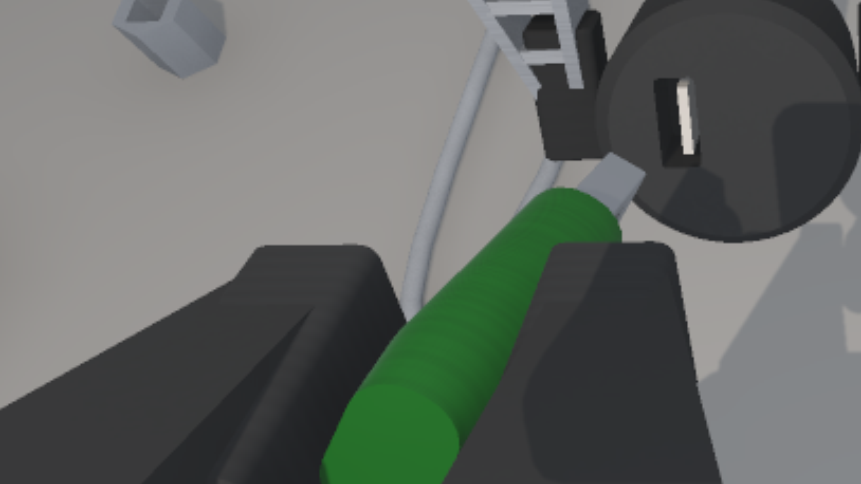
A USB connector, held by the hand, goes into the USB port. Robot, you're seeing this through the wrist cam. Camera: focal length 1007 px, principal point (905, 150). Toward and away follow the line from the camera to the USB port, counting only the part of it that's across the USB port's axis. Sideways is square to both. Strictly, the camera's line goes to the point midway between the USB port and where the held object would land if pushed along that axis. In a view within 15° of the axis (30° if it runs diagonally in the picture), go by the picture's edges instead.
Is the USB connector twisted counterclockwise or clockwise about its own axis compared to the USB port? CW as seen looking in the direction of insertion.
Clockwise
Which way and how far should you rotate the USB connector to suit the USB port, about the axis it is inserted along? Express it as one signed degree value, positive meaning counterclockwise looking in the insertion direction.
+32°
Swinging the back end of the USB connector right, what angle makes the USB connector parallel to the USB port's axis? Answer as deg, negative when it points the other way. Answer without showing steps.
10
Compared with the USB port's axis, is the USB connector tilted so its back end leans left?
Yes
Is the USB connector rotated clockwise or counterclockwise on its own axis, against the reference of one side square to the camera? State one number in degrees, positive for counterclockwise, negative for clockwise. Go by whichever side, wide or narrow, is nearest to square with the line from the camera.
10
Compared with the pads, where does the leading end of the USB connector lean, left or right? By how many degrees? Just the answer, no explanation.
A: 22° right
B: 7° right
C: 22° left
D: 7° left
B
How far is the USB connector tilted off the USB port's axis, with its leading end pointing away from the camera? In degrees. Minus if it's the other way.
-5
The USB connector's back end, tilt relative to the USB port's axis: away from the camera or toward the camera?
Away
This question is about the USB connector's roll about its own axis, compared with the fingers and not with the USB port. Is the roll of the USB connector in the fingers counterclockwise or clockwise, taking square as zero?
Clockwise
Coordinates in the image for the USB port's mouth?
(677, 123)
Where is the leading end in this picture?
(606, 203)
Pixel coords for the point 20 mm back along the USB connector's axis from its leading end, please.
(524, 299)
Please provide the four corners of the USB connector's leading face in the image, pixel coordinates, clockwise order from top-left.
(610, 150), (647, 171), (602, 253), (565, 233)
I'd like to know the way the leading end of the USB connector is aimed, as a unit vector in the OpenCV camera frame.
[0.09, -0.39, 0.92]
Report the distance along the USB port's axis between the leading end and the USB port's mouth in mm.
26 mm
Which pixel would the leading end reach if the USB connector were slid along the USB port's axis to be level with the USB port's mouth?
(641, 118)
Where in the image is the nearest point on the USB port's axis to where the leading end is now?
(650, 208)
